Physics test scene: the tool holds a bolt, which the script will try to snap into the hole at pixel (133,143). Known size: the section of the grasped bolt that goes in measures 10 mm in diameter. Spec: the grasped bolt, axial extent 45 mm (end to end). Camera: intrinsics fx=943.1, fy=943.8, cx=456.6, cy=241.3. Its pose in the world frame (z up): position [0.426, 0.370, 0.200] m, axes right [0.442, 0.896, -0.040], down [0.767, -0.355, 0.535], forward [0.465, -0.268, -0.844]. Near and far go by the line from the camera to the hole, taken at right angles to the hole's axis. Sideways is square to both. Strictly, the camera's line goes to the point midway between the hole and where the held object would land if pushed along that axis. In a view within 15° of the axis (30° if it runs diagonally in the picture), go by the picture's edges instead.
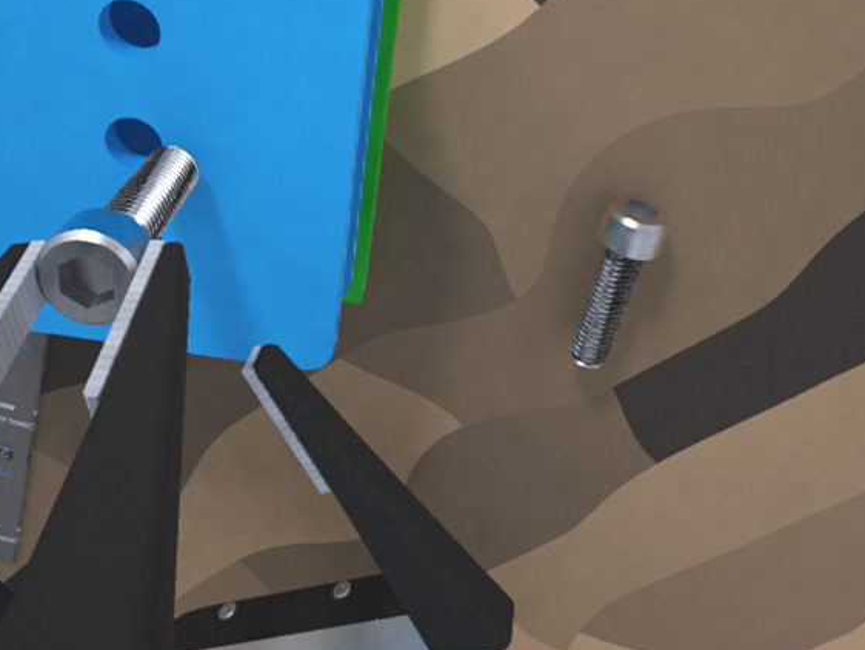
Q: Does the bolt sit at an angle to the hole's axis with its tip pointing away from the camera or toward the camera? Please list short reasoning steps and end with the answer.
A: If it were straight, the bolt would be seen about 34° from end-on
It's seen about 26° from end-on
Its rear end leans 34 - 26 = 8° toward the camera, so its tip points away from the camera
Answer: Away
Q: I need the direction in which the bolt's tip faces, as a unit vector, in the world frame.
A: [0.10, -0.09, -0.99]
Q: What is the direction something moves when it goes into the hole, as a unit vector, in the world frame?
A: [0.00, 0.00, -1.00]
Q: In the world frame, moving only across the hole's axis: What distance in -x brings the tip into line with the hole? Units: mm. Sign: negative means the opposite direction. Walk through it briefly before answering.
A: Move right ≈ -8.5 mm, along [0.90, 0.44, 0.00]
Move away from the camera ≈ 2.0 mm, along [0.44, -0.90, 0.00]
x: -8.5 × 0.9 + 2.0 × 0.44 = -6.8 mm
Answer: 6.8
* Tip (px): (173, 169)
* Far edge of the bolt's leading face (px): (160, 188)
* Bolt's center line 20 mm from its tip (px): (140, 212)
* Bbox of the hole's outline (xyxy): [104, 117, 162, 169]
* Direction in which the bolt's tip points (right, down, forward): [0.00, -0.42, 0.91]
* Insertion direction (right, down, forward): [0.04, -0.54, 0.84]
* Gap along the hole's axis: 3.2 mm
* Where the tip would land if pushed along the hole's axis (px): (178, 161)
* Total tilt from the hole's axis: 8 degrees
